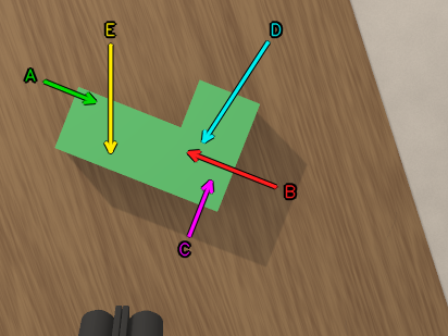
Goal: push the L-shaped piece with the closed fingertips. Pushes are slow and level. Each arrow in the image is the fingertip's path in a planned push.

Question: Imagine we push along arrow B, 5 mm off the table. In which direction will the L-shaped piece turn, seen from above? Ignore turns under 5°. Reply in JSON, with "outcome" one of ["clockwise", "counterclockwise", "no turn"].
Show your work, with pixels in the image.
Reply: The push goes from (275, 186) to (189, 152).
In the image, it goes mostly left.
The center of mass is at (164, 142).
The push's line passes through the center of mass.
Pushing left, through the center of mass, slides it with almost no turn.
Answer: {"outcome": "no turn"}
